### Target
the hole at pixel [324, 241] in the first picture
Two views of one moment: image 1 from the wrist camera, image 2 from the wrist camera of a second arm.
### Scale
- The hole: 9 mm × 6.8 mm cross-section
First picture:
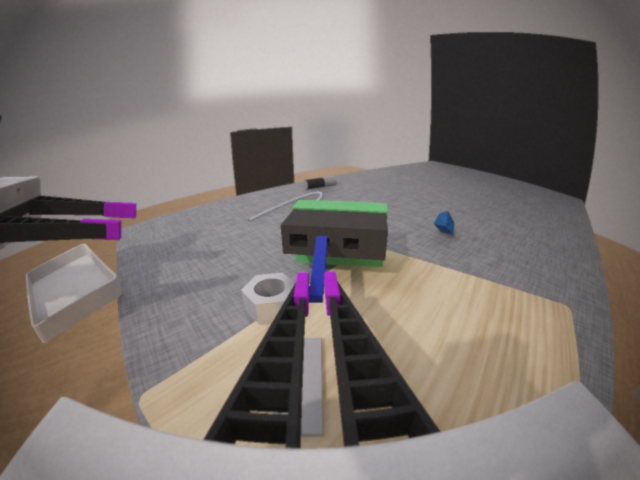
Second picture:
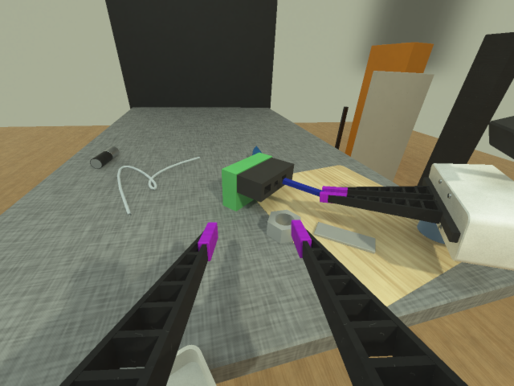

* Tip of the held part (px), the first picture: [321, 239]
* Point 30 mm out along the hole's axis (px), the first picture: [317, 260]
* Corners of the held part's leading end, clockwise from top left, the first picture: [316, 235], [326, 235], [327, 242], [316, 242]
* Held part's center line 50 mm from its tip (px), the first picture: [317, 279]
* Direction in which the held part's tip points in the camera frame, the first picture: [0.05, -0.49, 0.87]
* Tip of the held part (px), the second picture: [283, 180]
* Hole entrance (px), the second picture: [276, 183]
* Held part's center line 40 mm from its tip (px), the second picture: [312, 190]
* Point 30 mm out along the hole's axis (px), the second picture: [295, 190]
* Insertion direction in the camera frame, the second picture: [-0.81, -0.32, 0.48]
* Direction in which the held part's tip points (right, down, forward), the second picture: [-0.87, -0.34, 0.35]
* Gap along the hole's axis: 11 mm
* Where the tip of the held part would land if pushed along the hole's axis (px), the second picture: [276, 178]
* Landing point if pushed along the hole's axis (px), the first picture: [324, 233]
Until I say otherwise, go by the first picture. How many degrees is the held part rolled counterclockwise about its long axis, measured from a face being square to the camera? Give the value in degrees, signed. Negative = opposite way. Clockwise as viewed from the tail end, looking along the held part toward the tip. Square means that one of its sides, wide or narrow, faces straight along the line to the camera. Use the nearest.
6
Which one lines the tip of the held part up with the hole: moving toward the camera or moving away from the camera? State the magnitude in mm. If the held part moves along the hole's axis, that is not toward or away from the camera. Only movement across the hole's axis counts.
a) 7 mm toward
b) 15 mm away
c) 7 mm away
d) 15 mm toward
c
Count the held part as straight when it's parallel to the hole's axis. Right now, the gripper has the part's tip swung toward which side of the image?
Left
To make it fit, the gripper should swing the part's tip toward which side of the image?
Right
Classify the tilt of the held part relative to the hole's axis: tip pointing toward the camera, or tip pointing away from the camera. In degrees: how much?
Toward, 1°
